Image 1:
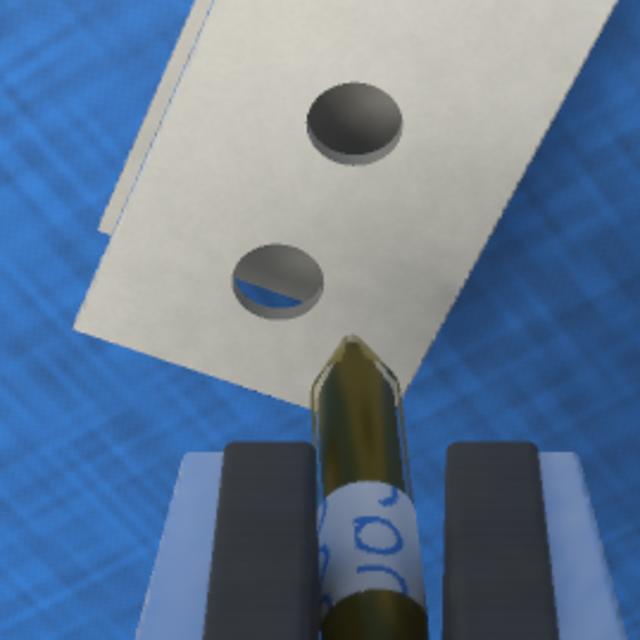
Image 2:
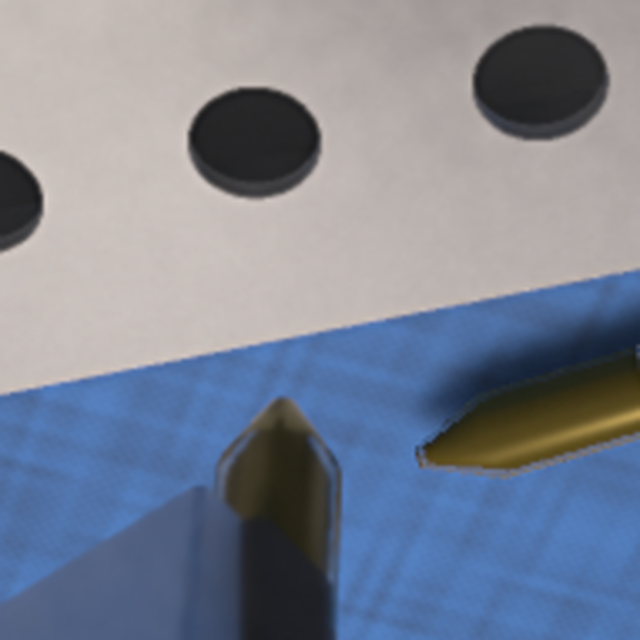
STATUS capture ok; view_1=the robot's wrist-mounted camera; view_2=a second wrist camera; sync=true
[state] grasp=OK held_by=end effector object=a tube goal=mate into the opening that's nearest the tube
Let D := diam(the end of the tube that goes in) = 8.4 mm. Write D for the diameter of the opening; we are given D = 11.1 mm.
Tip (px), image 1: (351, 343)
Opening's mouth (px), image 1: (354, 124)
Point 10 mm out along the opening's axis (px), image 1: (353, 171)
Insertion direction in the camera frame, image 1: [0.00, -0.42, 0.91]
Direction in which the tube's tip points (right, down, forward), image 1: [-0.07, -0.42, 0.90]
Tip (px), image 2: (283, 409)
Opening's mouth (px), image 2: (254, 143)
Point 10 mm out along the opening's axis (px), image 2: (253, 214)
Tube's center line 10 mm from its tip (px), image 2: (276, 503)
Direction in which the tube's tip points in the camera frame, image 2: [0.06, -0.42, 0.90]
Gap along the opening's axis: 36 mm
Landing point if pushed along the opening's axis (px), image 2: (283, 122)
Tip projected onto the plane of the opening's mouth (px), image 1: (356, 148)
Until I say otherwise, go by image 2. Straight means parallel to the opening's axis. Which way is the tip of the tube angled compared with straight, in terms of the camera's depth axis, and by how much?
Away from the camera, 3°
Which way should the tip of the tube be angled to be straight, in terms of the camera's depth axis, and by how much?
Toward the camera, 3°
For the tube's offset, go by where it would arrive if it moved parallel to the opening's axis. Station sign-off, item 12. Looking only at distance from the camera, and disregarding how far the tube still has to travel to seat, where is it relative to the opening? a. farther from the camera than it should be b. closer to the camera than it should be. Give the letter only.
b
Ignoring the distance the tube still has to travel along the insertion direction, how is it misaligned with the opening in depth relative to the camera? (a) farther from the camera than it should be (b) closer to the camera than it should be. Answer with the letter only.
b
